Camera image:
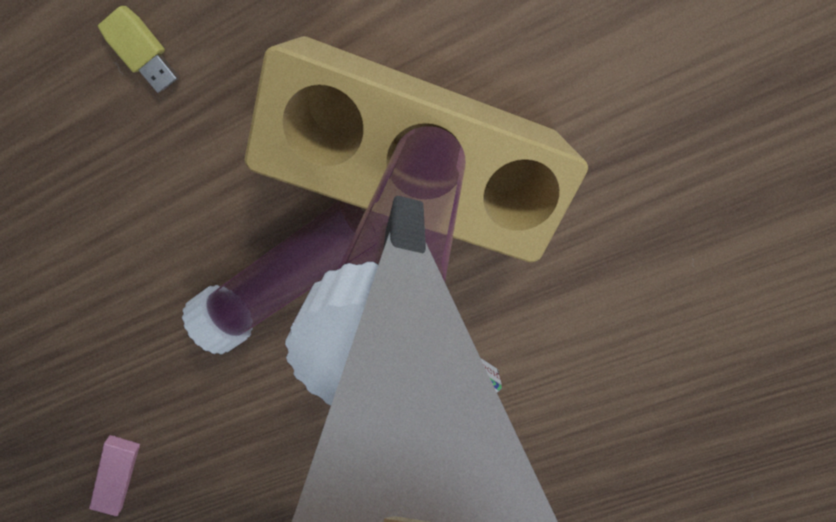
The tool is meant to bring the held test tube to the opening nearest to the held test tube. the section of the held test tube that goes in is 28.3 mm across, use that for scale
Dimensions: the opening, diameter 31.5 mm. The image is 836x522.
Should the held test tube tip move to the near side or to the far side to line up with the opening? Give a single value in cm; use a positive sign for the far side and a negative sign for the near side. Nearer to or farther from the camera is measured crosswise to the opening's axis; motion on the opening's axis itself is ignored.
0.17
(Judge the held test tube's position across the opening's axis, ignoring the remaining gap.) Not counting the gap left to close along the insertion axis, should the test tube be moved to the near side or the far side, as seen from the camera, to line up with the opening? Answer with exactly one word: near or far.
far
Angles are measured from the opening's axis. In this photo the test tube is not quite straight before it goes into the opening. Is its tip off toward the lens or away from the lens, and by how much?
Toward the lens, 7.1°
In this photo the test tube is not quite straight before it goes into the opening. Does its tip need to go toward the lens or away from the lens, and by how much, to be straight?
Away from the lens, 7.1°
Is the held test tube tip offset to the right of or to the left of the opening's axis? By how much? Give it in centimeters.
right, 0.18 cm
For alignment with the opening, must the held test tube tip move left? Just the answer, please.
yes
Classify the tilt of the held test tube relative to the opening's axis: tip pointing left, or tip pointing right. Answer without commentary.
right
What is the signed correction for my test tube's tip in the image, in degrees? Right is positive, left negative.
-8.4°
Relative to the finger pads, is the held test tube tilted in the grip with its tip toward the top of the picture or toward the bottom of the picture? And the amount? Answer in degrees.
up, 9.1 deg
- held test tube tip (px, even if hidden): (430, 160)
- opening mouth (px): (425, 162)
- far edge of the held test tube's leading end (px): (431, 189)
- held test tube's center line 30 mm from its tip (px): (418, 196)
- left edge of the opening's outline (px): (386, 163)
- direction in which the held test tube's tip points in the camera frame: [0.15, -0.58, 0.80]
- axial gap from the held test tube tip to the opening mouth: 0.26 cm
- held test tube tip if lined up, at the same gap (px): (425, 164)
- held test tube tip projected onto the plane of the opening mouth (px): (429, 158)
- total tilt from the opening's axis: 11.0 deg
